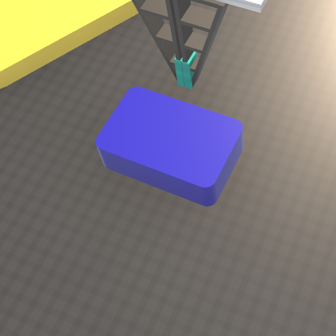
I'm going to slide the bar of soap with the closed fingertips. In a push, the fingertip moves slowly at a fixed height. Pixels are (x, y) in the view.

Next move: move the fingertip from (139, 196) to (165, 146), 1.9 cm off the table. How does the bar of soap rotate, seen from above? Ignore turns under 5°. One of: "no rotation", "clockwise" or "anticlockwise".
no rotation
